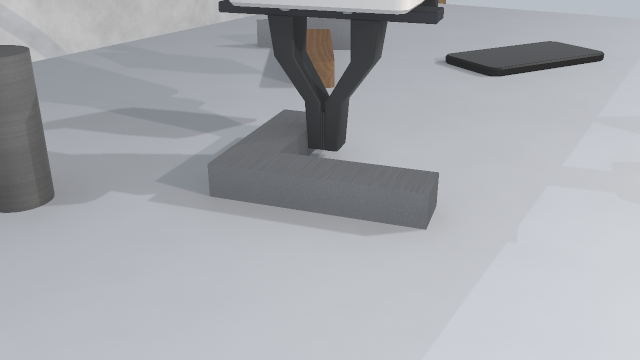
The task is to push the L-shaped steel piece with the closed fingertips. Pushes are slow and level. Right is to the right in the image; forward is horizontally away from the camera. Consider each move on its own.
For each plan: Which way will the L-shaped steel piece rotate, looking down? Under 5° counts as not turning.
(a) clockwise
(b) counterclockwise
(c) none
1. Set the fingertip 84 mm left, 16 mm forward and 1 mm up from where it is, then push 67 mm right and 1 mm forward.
a
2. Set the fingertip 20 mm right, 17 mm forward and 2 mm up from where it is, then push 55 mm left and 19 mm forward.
b
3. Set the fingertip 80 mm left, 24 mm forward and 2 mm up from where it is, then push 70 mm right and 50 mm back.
a
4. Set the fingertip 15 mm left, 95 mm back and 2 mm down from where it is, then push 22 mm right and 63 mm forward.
b
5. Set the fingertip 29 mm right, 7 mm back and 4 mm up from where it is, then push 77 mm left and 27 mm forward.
b
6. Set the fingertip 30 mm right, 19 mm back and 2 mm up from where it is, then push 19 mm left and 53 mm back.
a
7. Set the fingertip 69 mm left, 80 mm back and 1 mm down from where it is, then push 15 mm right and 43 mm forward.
a
